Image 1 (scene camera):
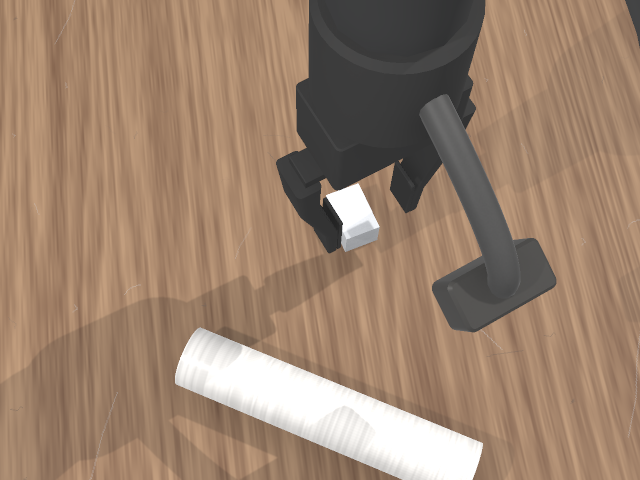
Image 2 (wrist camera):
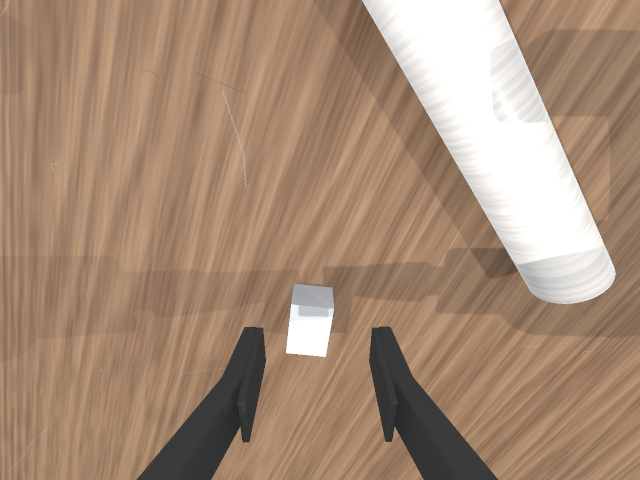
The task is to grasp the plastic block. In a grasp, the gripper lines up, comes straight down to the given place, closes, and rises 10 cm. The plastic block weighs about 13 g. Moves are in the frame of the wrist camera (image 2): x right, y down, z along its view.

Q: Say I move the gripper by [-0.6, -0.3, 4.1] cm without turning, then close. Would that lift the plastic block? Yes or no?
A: Yes

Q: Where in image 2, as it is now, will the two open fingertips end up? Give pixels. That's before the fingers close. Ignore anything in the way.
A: [267, 314] and [347, 314]

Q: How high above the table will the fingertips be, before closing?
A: 1.3 cm
